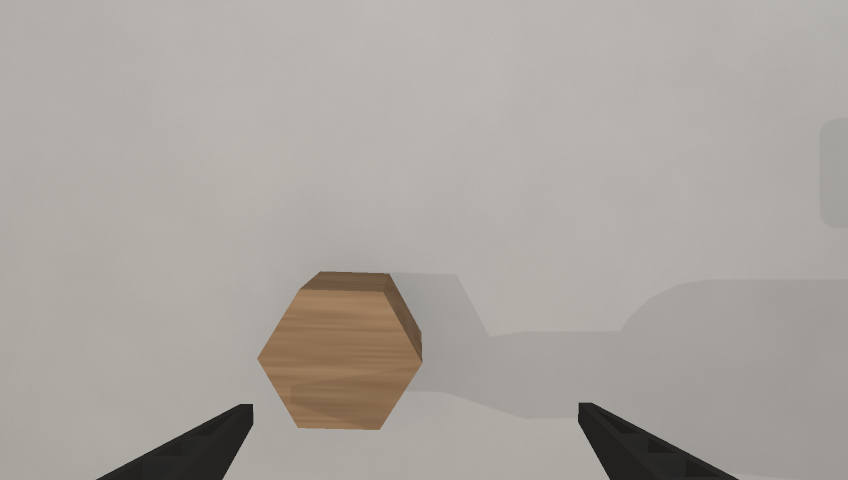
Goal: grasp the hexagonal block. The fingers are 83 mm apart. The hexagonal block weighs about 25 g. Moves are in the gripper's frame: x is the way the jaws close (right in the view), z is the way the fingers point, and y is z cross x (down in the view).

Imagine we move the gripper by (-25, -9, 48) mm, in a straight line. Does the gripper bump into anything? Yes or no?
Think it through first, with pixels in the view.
Path of the gripper's tip: (416, 412) to (345, 326)
Height above the table: 43 mm to -5 mm
After 50 mm, a finger hits the table at (481, 324).
Answer: Yes

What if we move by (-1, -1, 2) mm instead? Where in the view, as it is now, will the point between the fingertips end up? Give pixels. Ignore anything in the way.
(412, 407)

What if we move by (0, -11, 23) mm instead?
(416, 341)
